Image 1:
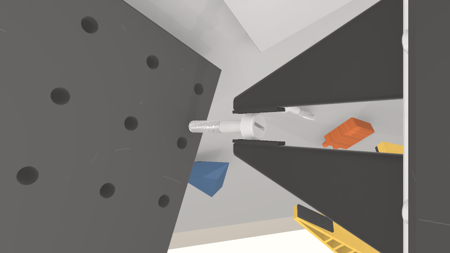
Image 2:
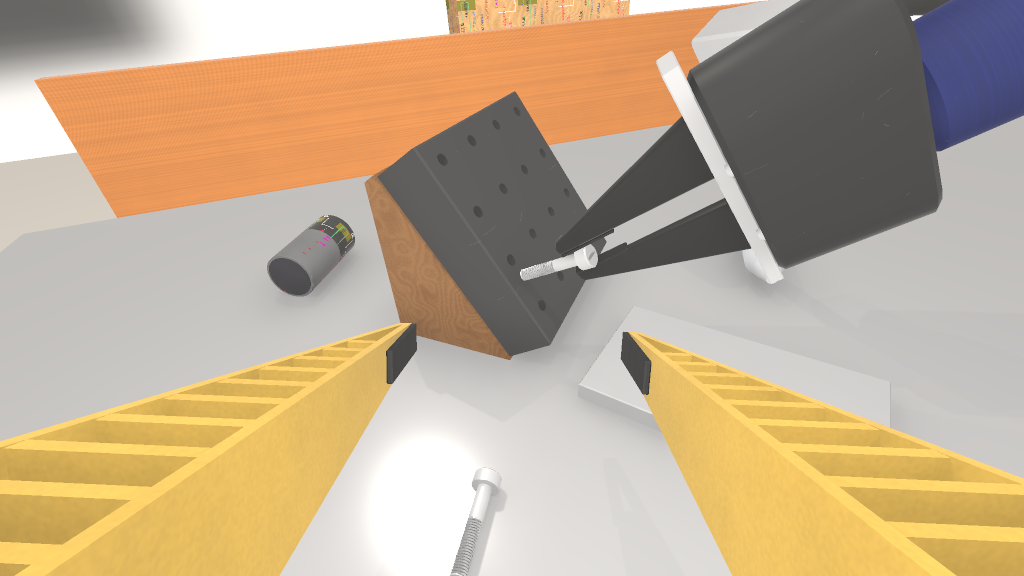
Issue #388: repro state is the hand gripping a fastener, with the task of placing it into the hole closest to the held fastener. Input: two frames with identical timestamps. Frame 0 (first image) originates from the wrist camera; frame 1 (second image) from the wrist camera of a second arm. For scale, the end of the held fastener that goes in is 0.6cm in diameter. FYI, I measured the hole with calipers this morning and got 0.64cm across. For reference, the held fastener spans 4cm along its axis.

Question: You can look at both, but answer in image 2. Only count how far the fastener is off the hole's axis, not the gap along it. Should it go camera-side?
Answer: Yes.
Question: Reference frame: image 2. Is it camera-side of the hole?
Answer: No.
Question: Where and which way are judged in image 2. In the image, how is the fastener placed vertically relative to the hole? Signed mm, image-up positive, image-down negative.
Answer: -9.4 mm
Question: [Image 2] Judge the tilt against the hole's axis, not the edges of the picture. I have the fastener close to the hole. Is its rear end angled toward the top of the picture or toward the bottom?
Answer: Bottom
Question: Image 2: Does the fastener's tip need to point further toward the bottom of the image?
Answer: Yes
